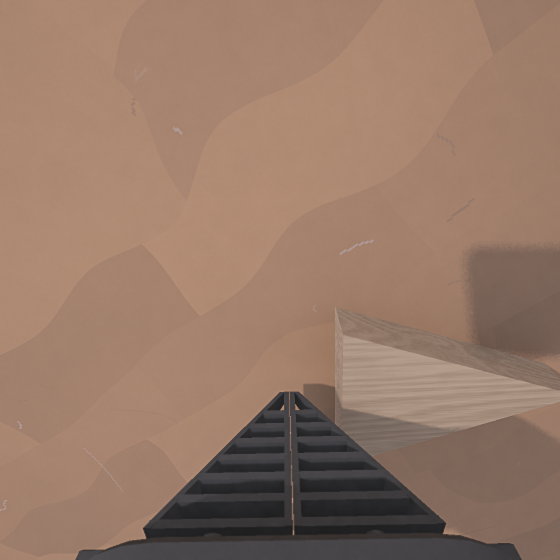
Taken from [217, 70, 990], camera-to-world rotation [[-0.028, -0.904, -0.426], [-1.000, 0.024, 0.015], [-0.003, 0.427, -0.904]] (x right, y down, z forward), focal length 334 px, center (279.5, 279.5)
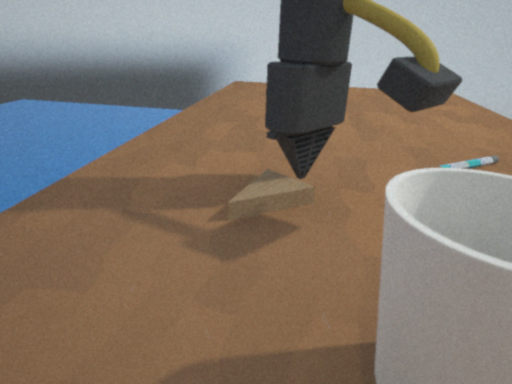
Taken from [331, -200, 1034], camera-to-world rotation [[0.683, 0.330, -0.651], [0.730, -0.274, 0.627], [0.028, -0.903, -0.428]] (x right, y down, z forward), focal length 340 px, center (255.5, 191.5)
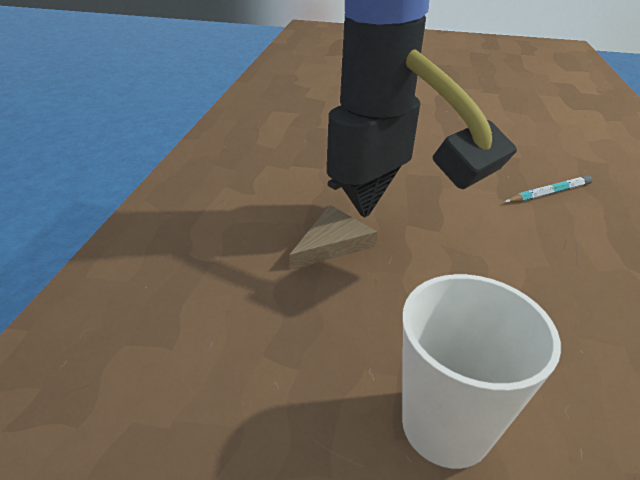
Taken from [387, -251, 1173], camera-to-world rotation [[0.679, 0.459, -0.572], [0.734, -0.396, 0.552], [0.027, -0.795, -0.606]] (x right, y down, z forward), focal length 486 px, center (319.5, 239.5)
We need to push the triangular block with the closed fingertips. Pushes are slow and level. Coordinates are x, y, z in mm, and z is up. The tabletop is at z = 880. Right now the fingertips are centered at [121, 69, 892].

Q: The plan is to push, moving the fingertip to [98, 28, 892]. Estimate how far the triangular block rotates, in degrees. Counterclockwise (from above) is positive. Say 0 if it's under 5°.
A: 33
